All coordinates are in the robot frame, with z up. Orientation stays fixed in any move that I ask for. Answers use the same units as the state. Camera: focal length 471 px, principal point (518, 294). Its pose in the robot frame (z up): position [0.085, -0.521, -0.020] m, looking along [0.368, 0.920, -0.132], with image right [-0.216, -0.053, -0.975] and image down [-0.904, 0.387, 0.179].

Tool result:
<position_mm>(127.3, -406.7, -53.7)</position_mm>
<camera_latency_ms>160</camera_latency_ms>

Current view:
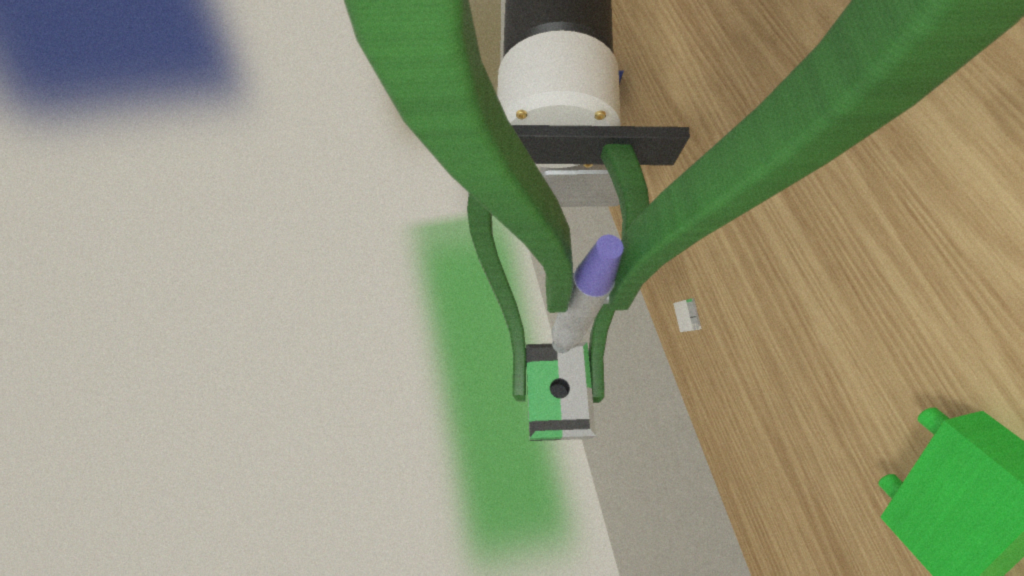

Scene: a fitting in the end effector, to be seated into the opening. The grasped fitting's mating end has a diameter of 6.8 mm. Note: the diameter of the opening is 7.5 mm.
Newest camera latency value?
160 ms
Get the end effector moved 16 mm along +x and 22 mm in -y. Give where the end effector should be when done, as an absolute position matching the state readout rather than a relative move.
(143.3, -428.7, -53.7)
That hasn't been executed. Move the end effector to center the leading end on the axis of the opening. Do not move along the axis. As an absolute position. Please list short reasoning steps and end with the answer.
Now at (127.3, -406.7, -53.7)
Move by (-10.5, 0.1, 1.7)
x: 127.3 - 10.5 = 116.8
y: -406.7 + 0.1 = -406.6
z: -53.7 + 1.7 = -52.0
Final answer: (116.8, -406.6, -52.0)
